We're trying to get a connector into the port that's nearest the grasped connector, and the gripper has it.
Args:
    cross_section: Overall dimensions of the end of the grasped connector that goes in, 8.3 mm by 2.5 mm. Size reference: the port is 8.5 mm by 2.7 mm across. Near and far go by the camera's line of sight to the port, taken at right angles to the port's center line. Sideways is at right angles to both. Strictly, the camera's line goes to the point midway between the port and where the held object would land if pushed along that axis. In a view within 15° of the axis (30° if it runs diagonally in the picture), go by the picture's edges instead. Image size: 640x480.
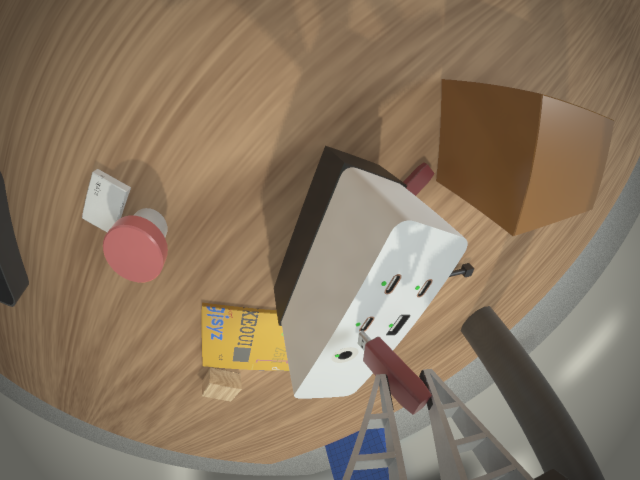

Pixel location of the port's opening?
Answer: (366, 324)

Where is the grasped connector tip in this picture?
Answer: (360, 337)

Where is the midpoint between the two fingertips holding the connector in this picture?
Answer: (403, 375)

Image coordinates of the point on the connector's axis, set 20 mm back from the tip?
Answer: (391, 372)

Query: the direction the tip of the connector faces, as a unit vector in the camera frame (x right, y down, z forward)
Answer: [-0.48, -0.44, 0.76]

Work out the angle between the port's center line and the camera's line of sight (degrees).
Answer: 56

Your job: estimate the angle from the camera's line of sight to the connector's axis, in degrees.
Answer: 61

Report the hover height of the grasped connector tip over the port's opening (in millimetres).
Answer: 3.1

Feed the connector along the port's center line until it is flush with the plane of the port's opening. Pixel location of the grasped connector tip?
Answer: (357, 331)

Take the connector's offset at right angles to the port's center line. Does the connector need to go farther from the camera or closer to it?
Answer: Closer to the camera, by 1.9 mm.

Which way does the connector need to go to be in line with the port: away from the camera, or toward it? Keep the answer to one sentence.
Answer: It needs to go toward the camera.

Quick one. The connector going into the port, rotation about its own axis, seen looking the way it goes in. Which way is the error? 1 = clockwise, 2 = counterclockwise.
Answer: 2

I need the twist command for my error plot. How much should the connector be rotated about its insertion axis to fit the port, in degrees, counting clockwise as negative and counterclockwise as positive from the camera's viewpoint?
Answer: -22°

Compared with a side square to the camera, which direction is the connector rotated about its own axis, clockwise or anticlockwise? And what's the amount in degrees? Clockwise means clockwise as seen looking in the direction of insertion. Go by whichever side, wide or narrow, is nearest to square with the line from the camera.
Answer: 27° clockwise
